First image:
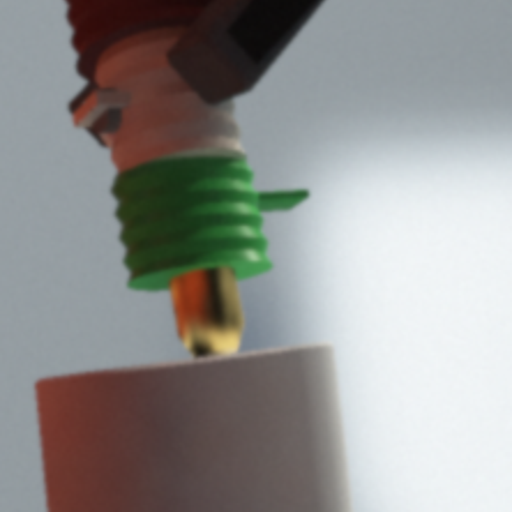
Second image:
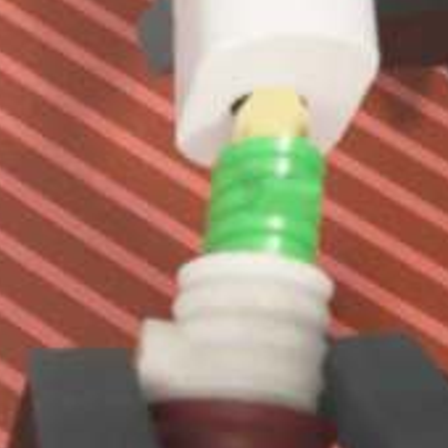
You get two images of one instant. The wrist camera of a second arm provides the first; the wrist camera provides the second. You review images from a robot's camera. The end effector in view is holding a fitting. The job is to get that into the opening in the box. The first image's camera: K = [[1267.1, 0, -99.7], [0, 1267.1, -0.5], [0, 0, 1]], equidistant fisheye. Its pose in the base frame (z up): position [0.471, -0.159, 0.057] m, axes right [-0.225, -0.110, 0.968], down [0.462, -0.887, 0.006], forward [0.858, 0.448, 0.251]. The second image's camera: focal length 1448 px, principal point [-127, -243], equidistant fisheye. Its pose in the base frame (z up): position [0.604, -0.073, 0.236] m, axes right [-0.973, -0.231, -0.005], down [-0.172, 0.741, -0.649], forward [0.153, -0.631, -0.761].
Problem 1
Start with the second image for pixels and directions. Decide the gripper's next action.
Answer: Swing the fitting's rear end 7.3 degrees right and 2.3 degrees to the far side, pivoting on its tip. Move the fitting 1 mm left and 3 mm to the far side. Then push it straight in.
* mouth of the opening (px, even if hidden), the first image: [189, 361]
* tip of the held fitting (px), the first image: [215, 354]
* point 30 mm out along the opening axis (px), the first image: [150, 67]
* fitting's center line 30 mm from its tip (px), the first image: [161, 75]
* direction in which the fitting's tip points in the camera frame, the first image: [0.11, 0.89, -0.45]
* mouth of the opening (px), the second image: [267, 106]
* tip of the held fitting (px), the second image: [275, 96]
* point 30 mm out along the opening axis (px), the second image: [276, 408]
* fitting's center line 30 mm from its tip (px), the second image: [240, 399]
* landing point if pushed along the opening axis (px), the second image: [275, 92]
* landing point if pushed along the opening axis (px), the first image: [216, 358]
